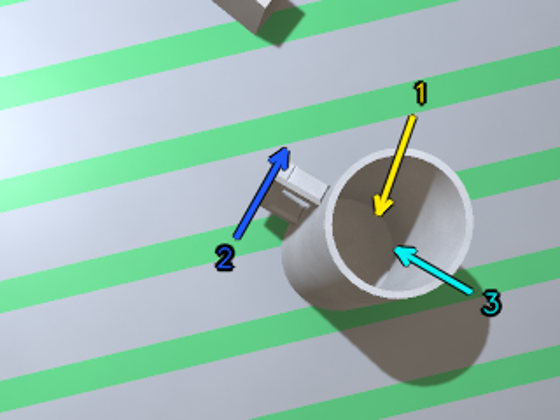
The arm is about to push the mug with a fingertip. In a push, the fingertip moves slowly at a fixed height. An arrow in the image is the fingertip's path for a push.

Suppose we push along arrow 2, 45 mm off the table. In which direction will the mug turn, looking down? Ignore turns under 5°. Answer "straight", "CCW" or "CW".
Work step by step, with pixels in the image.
The push goes from [237, 236] to [284, 151].
In the image, it goes mostly up.
The center of mass is at [351, 236]. Projected to the push's height, it's at [359, 232].
The push's line passes left of the center of mass.
Pushing up, left of the center of mass, turns it clockwise.
Answer: CW
